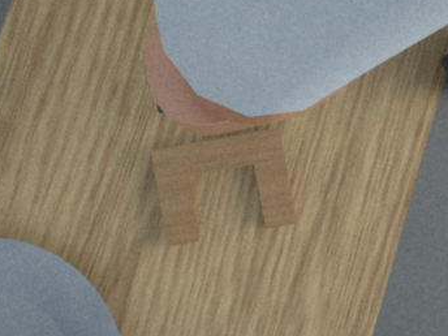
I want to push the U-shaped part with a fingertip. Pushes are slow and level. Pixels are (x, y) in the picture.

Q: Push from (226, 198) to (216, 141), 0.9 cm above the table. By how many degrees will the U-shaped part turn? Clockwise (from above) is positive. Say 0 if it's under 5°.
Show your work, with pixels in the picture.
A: In the picture, it goes mostly up.
The center of mass is at (222, 178).
The push's line passes through the center of mass.
Pushing up, through the center of mass, slides it with almost no turn.
Answer: 0
